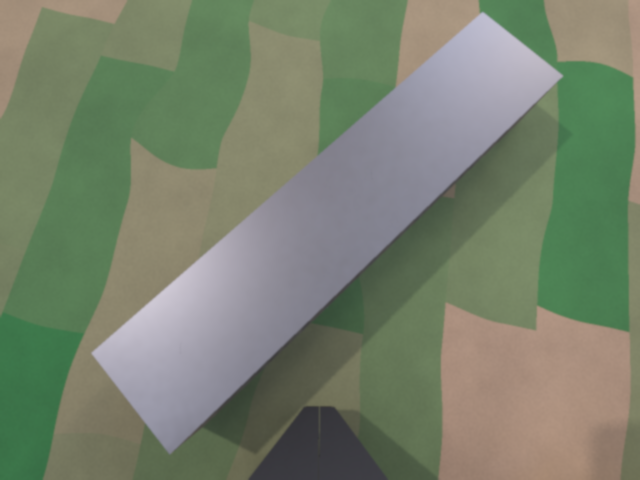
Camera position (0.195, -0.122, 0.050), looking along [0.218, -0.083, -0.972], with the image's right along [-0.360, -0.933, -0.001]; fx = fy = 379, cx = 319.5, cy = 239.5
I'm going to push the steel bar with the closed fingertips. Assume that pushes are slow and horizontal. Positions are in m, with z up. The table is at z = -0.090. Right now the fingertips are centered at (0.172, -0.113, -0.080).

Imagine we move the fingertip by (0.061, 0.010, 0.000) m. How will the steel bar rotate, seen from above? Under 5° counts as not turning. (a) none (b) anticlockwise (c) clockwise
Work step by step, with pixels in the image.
The push goes from (319, 409) to (231, 244).
In the image, it goes mostly up.
The center of mass is at (345, 215). Projected to the push's height, it's at (344, 219).
The push's line passes left of the center of mass.
Pushing up, left of the center of mass, turns it clockwise.
Answer: c

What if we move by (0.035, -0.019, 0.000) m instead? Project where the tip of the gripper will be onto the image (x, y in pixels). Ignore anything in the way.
(334, 283)

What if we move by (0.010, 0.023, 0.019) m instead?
(226, 417)

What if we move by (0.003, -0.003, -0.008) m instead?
(325, 392)
